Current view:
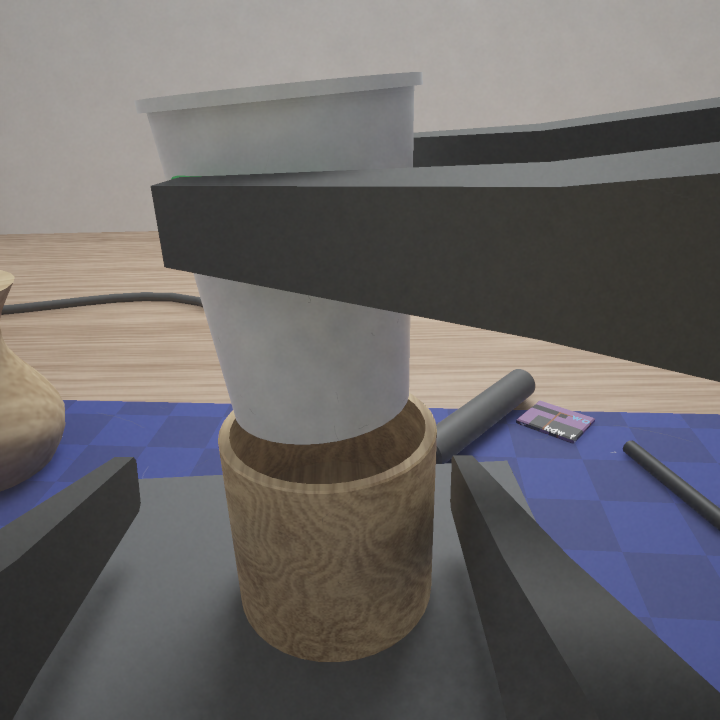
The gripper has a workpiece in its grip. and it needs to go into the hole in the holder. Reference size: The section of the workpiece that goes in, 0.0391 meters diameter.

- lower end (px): [321, 396]
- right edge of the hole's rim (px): [423, 418]
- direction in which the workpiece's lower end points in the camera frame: [0.09, 0.91, 0.41]

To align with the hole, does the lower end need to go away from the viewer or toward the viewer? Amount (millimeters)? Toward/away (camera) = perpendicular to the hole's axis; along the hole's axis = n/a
2.5 mm toward

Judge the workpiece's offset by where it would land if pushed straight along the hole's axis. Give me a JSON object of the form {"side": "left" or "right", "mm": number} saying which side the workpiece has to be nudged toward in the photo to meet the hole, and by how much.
{"side": "right", "mm": 1.0}

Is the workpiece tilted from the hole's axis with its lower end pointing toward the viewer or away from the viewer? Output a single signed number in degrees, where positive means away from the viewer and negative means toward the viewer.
-1
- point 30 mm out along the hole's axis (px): [320, 297]
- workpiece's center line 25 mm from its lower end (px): [307, 290]
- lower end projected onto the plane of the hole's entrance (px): [323, 418]
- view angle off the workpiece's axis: 63 deg
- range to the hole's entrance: 13.5 cm

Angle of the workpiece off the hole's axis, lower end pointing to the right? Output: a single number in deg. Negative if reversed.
4

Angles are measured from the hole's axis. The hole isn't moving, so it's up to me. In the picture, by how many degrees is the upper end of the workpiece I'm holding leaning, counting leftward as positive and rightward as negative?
4°
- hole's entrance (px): [327, 424]

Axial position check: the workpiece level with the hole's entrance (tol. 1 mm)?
no
